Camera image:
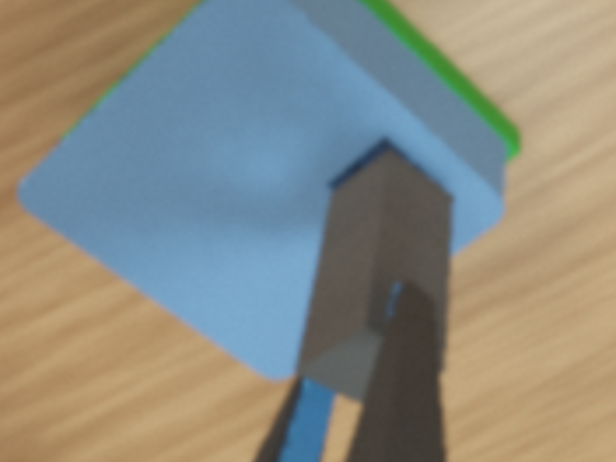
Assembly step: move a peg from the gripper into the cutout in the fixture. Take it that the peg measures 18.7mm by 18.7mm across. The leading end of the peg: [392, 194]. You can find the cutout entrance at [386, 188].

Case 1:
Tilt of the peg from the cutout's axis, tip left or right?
Left

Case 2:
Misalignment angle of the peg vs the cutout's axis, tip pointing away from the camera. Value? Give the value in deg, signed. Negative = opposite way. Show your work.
If it were straight, the peg would be seen about 35° from end-on
It's seen about 46° from end-on
Its rear end leans 46 - 35 = 11° farther from the camera, so its tip points closer to the camera
=> -11

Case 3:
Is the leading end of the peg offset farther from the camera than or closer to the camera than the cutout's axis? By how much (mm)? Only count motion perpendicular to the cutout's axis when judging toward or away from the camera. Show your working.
Tip at [392, 194], cutout at [386, 188]
Gap along the axis ≈ 4.6 mm
Pushed straight in, it lands at [395, 182]
Its miss has a component of 7.2 px closer to the camera
Scale that way ≈ 3.78 px/mm
Offset = 7.2 / 3.78 = 1.9 mm
=> Closer, 1.9 mm
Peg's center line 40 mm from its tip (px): [372, 355]
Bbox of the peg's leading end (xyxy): [330, 149, 454, 235]
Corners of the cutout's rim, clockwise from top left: [325, 184], [385, 135], [447, 191], [387, 237]
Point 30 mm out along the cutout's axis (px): [362, 274]
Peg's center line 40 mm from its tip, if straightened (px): [358, 322]
